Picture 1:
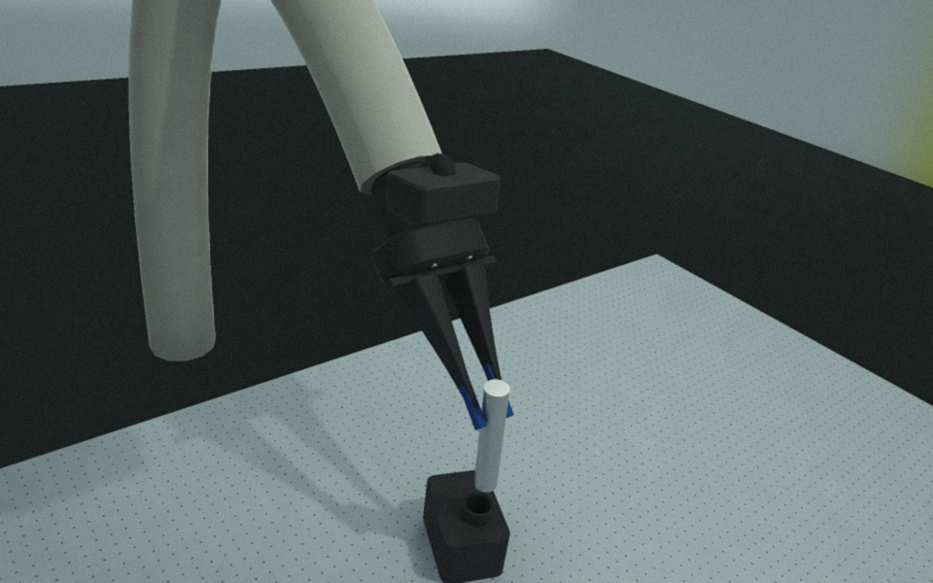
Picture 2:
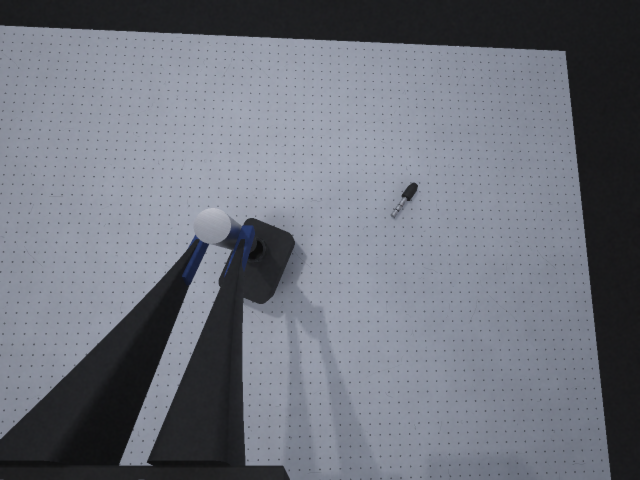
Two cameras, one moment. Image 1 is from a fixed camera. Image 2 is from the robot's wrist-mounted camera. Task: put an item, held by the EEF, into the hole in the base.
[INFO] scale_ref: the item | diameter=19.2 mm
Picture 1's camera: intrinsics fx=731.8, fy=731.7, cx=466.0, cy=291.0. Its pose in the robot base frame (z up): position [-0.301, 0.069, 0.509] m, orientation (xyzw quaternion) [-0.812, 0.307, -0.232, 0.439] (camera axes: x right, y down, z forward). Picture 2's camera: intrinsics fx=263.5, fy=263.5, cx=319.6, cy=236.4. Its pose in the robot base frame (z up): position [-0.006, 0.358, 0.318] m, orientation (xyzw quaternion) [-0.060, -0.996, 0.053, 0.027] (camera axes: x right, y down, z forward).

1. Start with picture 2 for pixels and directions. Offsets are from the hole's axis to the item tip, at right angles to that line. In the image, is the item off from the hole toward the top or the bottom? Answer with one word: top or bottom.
top
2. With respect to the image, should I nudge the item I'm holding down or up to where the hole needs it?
down
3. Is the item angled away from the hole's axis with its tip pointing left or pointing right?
left
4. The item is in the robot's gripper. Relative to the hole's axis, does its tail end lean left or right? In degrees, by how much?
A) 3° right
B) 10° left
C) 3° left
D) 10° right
A
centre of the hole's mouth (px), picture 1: [478, 502]
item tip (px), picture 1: [485, 483]
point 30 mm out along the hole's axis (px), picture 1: [482, 476]
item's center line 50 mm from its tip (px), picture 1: [490, 437]
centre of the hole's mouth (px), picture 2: [252, 249]
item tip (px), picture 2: [246, 243]
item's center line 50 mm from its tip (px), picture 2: [233, 236]
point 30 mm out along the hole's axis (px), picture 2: [245, 246]
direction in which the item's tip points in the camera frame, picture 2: [-0.10, 0.11, 0.99]
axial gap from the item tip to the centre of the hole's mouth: 26 mm
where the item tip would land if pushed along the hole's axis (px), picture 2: [252, 245]
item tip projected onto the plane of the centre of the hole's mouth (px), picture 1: [481, 505]
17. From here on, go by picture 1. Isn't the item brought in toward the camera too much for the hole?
Yes
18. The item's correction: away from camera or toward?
Away from the camera.
